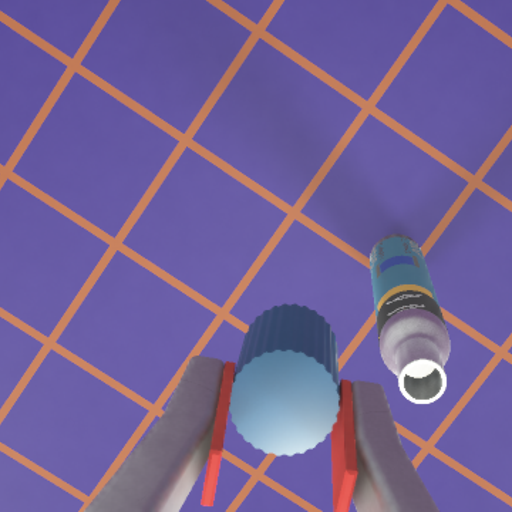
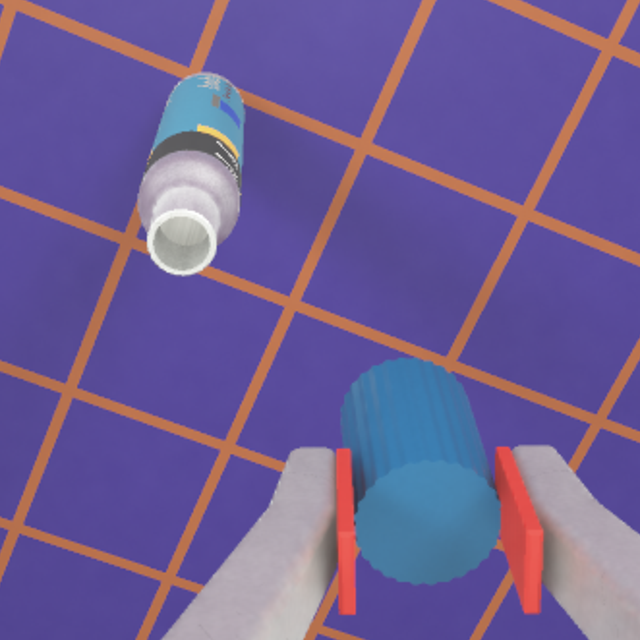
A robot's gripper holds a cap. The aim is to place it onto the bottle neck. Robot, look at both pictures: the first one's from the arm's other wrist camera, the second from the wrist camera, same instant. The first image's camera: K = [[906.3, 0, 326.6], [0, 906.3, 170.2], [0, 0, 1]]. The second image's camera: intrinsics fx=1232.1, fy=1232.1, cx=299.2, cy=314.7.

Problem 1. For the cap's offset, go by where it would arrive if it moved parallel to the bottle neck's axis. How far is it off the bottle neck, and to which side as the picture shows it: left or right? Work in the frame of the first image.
27 mm to the left
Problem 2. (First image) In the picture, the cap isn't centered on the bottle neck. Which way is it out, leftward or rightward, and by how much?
Leftward, 27 mm
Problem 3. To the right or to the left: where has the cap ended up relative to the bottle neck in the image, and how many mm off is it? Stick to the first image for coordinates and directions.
To the left, 27 mm
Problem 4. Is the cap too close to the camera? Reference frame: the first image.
Yes.
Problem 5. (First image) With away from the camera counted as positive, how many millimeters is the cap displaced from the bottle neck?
-23 mm
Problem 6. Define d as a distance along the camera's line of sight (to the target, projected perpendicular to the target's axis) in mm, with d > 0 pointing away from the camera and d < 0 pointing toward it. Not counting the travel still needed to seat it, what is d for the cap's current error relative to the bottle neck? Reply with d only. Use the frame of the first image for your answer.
-23
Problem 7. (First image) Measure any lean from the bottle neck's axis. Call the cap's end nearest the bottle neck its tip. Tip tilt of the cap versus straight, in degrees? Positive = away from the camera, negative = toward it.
+3°
